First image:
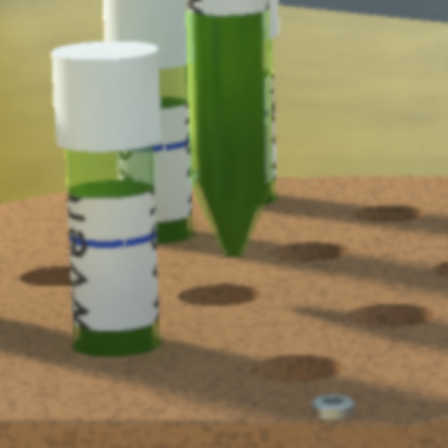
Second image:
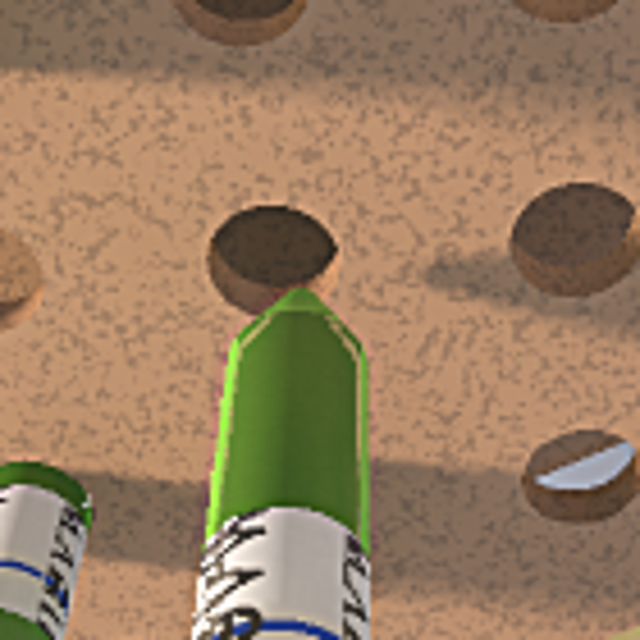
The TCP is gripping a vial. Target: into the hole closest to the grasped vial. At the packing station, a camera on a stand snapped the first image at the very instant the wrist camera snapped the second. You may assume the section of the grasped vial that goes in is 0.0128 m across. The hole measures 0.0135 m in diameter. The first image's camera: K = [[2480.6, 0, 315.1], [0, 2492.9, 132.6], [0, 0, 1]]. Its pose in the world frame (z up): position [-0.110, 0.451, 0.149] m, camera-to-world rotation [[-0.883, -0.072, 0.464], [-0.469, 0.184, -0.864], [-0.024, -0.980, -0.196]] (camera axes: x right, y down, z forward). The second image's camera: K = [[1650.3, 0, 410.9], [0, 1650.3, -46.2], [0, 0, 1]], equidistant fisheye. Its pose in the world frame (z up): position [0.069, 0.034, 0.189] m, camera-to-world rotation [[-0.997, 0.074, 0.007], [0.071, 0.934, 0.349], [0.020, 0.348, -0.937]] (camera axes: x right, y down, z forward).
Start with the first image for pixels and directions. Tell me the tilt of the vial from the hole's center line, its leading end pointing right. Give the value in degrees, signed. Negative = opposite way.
-0.3
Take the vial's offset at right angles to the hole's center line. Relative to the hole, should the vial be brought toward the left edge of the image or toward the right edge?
It should be brought toward the left edge.
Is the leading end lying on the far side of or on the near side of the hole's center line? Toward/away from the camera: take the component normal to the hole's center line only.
near side
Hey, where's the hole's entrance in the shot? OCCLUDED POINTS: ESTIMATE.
(219, 294)
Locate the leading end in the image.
(234, 255)
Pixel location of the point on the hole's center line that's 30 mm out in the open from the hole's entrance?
(213, 110)
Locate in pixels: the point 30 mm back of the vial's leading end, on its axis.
(229, 68)
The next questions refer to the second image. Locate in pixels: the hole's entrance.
(273, 263)
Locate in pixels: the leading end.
(302, 301)
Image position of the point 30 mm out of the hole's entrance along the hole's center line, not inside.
(254, 443)
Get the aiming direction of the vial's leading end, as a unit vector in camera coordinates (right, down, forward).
[-0.02, -0.35, 0.94]
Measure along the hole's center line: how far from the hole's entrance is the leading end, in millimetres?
7 mm
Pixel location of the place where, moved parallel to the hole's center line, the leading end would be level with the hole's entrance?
(304, 265)
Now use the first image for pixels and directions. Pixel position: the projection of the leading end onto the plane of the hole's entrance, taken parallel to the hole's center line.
(235, 297)
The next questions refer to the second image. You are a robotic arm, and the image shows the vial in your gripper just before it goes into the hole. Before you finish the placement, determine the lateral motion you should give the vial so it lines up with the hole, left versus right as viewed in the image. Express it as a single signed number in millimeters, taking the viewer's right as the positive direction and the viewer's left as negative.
-3 mm
